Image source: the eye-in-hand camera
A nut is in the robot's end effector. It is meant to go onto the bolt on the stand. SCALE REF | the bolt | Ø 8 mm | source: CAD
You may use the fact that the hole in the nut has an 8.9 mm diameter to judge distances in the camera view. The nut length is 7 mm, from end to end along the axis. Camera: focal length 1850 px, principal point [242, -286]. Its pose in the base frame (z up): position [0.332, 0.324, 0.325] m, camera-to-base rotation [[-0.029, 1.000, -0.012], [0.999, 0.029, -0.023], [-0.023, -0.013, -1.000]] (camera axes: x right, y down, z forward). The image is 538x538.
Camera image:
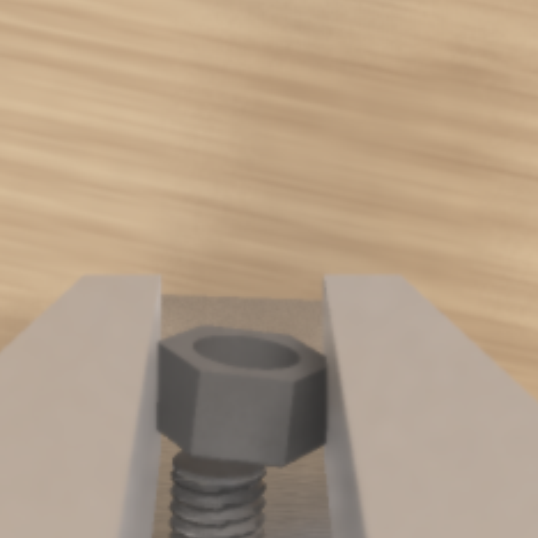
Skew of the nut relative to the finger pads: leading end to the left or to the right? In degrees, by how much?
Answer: 7 degrees left
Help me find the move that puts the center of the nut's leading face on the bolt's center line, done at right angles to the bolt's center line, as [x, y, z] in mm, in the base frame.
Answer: [0.0, -1.4, -0.1]
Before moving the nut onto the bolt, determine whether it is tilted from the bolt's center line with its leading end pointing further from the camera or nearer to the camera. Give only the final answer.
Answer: nearer
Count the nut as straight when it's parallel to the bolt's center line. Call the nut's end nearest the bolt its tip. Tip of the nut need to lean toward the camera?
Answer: No
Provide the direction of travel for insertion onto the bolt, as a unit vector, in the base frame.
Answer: [1.00, 0.00, 0.00]
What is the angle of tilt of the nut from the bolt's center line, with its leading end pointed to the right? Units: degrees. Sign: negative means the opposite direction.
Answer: -5
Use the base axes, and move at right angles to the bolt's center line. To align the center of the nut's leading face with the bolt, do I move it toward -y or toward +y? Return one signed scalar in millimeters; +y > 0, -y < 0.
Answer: -1
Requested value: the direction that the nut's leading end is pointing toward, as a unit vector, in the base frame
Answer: [1.00, -0.09, 0.04]
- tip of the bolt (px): [218, 460]
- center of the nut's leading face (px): [237, 436]
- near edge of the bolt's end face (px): [218, 478]
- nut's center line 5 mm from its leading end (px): [244, 374]
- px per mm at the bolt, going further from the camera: 4.8
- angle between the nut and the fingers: 93 degrees
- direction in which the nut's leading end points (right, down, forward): [-0.12, 0.99, -0.05]
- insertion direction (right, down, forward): [-0.03, 1.00, -0.01]
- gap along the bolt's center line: 2 mm
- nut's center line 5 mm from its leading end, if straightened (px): [238, 374]
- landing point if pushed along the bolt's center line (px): [236, 461]
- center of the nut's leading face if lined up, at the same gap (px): [219, 434]
